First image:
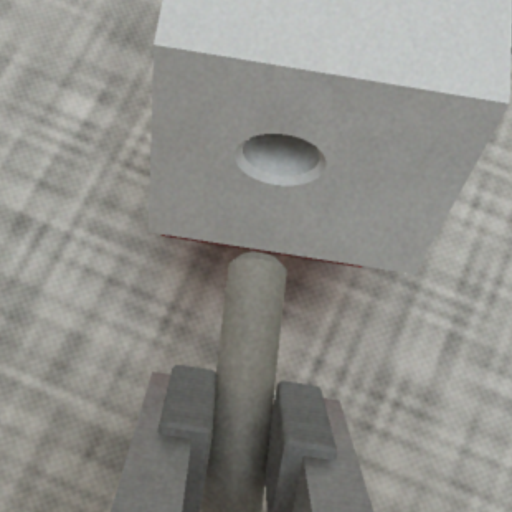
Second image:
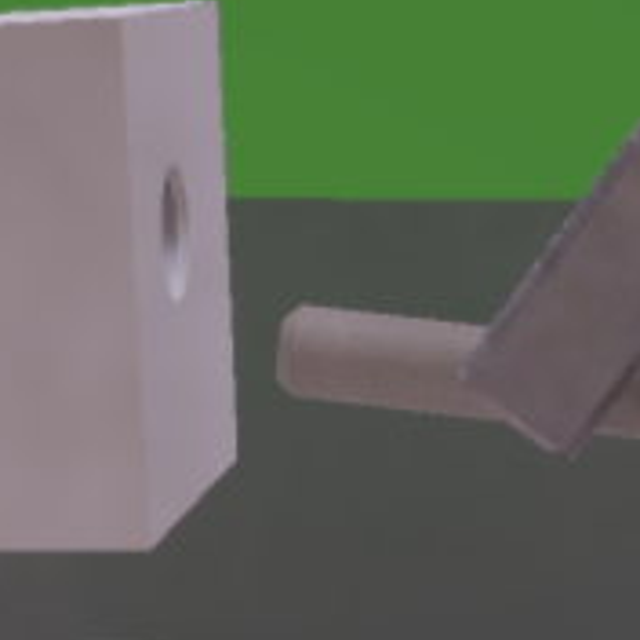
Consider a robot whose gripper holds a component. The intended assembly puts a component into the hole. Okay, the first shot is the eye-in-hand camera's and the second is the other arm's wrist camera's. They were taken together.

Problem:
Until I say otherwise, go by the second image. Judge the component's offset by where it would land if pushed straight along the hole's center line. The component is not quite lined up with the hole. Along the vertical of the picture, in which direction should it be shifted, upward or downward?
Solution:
Upward
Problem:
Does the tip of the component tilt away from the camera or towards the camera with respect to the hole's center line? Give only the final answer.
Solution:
Towards
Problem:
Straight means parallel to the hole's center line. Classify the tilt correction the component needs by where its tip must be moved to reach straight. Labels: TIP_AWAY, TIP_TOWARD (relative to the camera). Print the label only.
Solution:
TIP_AWAY
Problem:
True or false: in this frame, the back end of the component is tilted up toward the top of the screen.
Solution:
False
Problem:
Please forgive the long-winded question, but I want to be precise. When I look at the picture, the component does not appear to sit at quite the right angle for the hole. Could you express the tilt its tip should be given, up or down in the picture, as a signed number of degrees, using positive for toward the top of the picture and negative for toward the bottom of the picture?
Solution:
-8°
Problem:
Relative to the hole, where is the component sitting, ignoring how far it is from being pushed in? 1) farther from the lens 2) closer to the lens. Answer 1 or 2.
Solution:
1
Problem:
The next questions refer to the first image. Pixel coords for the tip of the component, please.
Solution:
[258, 258]
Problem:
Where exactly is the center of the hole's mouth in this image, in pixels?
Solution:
[280, 160]
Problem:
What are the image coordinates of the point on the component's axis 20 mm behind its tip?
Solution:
[244, 388]
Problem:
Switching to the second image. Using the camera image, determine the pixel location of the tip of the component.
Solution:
[281, 348]
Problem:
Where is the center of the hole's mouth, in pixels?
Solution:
[175, 232]
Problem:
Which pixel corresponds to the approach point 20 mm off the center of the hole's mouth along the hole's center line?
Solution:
[378, 224]
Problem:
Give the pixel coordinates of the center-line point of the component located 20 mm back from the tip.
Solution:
[484, 373]
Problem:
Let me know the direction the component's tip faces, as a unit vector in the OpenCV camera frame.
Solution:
[-0.97, -0.15, 0.18]
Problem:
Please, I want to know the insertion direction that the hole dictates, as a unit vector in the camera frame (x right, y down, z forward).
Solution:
[-0.97, -0.01, 0.25]
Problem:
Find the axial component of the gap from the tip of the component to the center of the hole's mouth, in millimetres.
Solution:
10.1
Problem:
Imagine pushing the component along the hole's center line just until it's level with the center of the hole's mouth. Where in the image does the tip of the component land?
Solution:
[180, 351]
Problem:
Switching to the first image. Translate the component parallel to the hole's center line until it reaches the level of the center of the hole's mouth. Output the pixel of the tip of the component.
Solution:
[266, 200]
